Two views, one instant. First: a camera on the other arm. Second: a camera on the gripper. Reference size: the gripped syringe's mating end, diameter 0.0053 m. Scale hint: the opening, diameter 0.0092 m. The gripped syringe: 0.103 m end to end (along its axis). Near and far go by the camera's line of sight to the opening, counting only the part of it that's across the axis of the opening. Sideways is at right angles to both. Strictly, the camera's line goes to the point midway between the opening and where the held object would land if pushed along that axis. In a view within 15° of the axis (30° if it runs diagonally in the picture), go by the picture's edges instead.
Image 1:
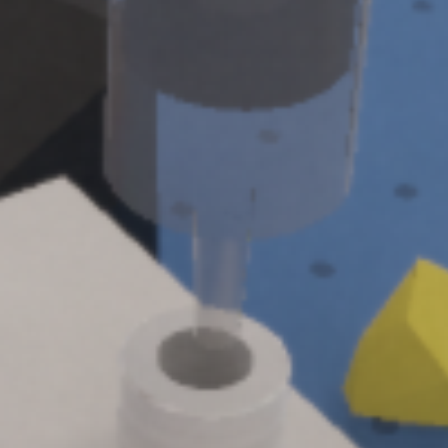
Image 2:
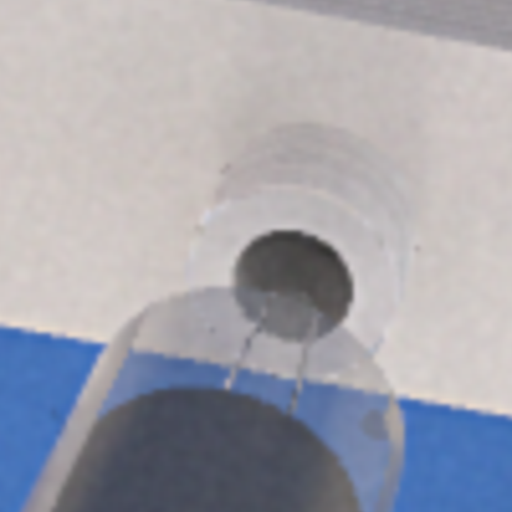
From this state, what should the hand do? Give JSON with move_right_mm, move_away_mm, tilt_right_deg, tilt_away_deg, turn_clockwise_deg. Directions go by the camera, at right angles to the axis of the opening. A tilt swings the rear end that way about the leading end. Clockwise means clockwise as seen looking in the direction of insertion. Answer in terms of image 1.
{"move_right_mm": -0.9, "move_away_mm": -1.1, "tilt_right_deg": 0, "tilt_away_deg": 0, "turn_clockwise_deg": 0}
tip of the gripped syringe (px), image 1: (216, 334)
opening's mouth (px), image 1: (204, 358)
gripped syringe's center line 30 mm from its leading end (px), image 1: (233, 71)
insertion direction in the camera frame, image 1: [0.03, 0.82, 0.57]
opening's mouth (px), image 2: (293, 286)
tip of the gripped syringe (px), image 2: (291, 314)
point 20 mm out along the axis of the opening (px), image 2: (249, 404)
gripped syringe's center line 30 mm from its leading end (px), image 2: (220, 504)
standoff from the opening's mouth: 2.1 mm
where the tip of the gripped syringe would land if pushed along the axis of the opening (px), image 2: (295, 303)
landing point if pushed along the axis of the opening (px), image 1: (214, 351)

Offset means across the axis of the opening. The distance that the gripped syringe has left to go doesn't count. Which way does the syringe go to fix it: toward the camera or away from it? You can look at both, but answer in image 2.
Toward the camera, 1.3 mm.

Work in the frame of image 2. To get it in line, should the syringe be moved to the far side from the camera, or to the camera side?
To the camera side, 1.3 mm.
